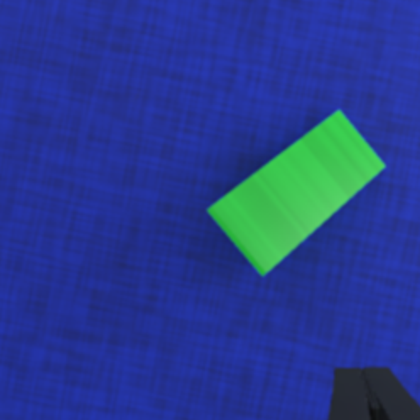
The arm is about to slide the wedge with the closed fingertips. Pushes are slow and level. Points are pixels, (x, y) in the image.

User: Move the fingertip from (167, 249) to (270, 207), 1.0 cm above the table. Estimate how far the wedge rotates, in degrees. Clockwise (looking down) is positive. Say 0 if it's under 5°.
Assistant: 0
